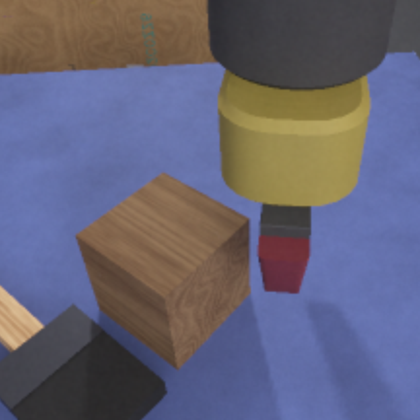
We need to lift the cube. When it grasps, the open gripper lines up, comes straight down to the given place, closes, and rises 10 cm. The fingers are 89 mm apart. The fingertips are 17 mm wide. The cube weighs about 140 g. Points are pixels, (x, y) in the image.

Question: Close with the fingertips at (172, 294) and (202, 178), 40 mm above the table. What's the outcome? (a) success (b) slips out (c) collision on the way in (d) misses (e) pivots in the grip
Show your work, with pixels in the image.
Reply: Way in: a finger hits the cube at (180, 267).
Answer: c
